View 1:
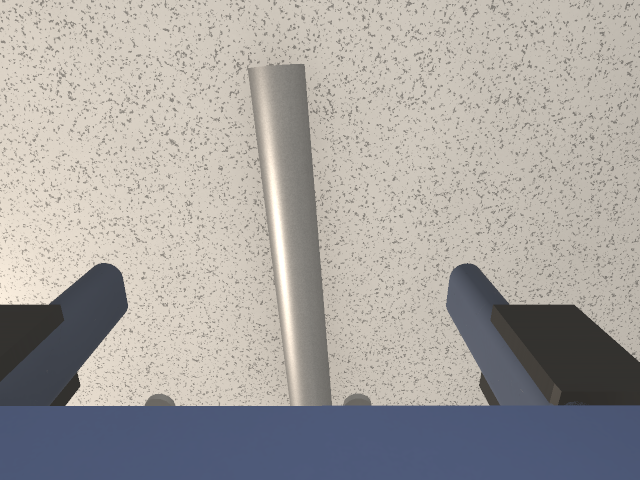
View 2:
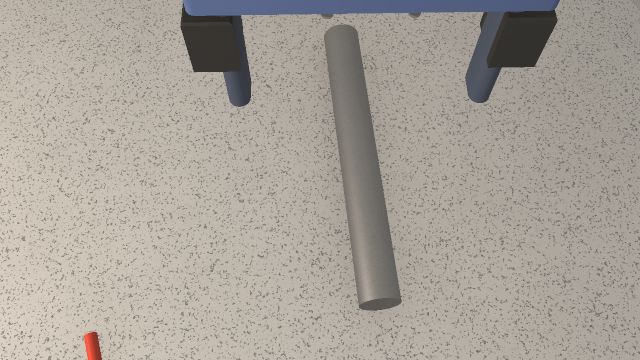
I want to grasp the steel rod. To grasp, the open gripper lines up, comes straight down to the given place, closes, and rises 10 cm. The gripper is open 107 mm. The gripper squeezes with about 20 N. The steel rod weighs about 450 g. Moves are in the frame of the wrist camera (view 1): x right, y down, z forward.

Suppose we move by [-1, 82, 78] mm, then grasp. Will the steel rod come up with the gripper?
No

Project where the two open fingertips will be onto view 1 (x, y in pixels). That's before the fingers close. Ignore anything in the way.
[194, 430] and [400, 430]

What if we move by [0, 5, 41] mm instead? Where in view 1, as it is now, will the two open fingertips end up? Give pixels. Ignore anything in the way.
[170, 289] and [418, 290]

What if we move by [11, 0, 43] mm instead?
[196, 277] and [441, 278]

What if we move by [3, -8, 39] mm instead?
[175, 261] and [425, 261]

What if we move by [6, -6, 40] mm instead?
[182, 264] and [432, 264]

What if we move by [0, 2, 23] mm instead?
[153, 286] and [429, 286]

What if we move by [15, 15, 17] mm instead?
[187, 325] and [473, 325]
